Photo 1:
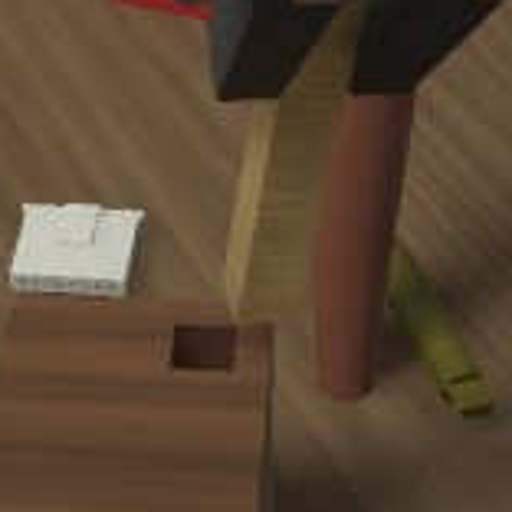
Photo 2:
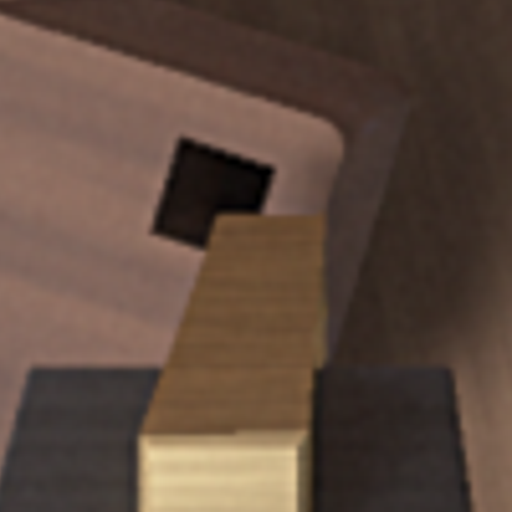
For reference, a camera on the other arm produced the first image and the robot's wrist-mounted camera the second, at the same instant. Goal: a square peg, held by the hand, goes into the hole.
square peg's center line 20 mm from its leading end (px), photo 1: (279, 199)
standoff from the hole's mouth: 11 mm
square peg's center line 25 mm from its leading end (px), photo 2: (258, 340)
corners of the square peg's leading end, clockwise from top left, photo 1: (226, 286), (278, 282), (291, 321), (238, 324)
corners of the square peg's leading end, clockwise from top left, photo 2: (226, 219), (319, 219), (319, 310), (227, 311)
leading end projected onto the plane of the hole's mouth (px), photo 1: (258, 357)

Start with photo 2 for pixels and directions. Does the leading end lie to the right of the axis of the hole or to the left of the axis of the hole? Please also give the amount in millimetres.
7 mm right

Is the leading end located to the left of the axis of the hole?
no
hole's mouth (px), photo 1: (203, 347)
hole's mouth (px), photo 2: (212, 200)

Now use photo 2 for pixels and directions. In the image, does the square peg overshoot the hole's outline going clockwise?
No.

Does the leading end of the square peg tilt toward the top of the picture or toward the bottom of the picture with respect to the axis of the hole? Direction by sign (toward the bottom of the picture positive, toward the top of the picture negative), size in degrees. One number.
-3

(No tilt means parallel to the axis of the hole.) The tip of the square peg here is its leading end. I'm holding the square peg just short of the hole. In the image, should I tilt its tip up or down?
Down
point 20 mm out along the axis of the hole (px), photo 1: (200, 246)
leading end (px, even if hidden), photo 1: (258, 303)
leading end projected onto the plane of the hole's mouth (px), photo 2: (294, 245)

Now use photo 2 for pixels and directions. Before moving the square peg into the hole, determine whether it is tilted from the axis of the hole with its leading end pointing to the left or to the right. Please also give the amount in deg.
8° left

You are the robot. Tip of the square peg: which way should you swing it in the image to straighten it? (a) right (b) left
a

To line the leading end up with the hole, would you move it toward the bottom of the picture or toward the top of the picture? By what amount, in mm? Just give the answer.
4 mm up

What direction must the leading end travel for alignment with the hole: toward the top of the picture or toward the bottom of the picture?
up
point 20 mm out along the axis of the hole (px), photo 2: (162, 232)
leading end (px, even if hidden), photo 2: (273, 265)

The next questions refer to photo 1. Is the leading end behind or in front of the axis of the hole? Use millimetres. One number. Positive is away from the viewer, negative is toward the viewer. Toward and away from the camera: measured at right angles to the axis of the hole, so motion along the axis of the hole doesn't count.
-2

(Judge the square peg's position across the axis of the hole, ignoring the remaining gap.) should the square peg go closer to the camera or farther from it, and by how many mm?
farther from the camera, 2 mm

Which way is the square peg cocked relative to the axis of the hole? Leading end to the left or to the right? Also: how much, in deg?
8° left
